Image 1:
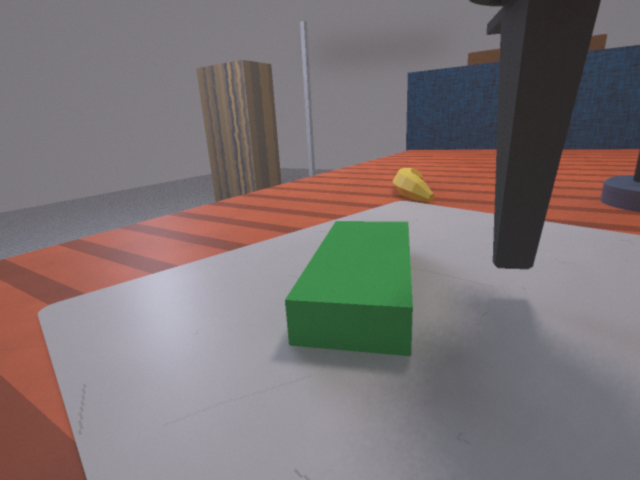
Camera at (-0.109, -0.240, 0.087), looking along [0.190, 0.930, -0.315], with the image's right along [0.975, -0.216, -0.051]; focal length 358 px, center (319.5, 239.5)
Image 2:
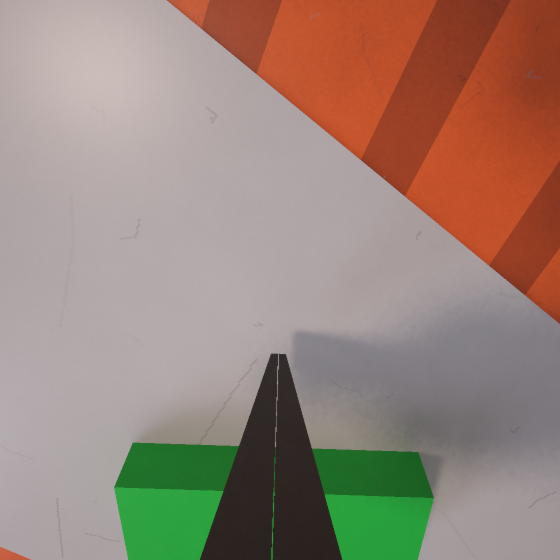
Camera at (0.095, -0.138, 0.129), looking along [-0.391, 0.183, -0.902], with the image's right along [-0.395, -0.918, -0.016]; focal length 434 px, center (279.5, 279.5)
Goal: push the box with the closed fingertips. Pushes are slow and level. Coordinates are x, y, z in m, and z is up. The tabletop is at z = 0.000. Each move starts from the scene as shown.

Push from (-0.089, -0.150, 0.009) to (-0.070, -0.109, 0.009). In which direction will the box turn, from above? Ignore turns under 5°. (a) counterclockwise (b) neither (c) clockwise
b

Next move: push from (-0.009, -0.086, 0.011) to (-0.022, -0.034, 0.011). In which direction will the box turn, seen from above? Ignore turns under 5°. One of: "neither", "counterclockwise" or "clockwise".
counterclockwise

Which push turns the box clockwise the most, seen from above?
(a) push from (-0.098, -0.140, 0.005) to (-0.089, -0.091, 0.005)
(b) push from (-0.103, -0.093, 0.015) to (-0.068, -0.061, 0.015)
(a)

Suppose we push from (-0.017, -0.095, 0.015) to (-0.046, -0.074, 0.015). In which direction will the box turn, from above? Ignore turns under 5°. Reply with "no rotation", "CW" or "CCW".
no rotation

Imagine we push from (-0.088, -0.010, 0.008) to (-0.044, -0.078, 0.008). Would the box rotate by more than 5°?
Yes.

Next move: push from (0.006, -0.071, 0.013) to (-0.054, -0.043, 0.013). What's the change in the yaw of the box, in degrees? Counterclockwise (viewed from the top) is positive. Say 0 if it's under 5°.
38

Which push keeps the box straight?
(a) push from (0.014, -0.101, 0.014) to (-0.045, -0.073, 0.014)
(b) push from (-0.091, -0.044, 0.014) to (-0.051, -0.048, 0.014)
(a)

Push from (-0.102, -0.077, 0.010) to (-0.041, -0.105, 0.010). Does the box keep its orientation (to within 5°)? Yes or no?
No

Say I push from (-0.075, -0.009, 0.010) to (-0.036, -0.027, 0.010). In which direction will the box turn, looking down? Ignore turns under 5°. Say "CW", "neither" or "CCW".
CW

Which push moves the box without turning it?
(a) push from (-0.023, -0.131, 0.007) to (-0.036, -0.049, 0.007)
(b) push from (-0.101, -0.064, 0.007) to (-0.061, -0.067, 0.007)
(b)

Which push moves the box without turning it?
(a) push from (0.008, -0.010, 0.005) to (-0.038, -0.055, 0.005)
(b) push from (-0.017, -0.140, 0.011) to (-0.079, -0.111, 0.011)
(a)
